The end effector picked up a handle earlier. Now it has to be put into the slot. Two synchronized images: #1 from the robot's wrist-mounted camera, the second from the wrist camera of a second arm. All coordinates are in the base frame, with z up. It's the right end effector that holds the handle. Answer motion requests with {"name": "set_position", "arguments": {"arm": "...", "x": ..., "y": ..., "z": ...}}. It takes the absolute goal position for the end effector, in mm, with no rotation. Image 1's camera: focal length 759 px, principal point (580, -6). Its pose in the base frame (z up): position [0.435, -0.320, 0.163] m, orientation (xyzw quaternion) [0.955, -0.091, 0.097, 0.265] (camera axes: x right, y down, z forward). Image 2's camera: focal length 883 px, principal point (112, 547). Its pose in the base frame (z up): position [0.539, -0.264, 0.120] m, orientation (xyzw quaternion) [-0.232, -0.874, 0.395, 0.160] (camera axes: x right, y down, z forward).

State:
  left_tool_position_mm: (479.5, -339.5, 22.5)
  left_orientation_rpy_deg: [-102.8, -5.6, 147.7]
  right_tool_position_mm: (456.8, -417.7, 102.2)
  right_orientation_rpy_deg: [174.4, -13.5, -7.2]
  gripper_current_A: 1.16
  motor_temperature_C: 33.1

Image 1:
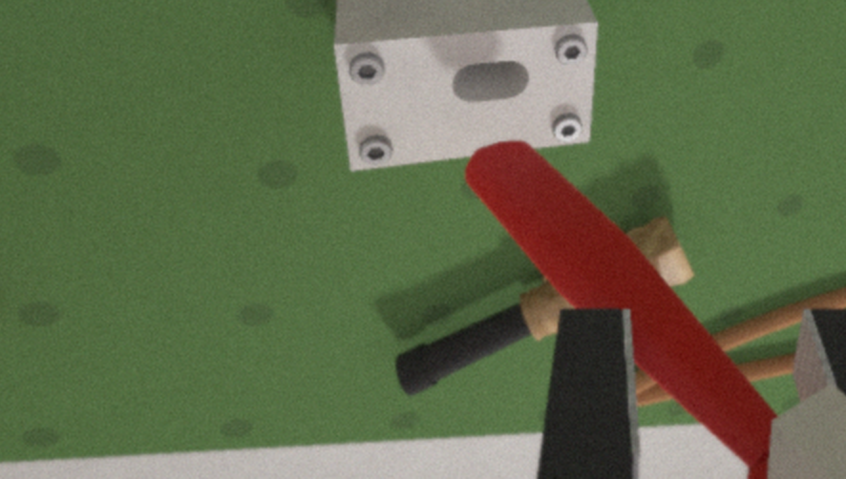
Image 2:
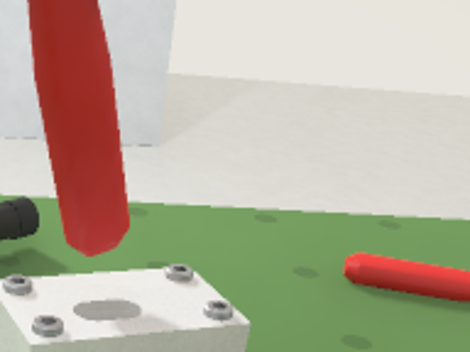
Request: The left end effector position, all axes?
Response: (479.5, -339.5, 22.5)
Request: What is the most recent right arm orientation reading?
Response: [174.4, -13.5, -7.2]
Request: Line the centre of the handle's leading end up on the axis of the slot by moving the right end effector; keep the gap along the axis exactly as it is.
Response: {"name": "set_position", "arguments": {"arm": "right", "x": 460.2, "y": -407.2, "z": 102.2}}
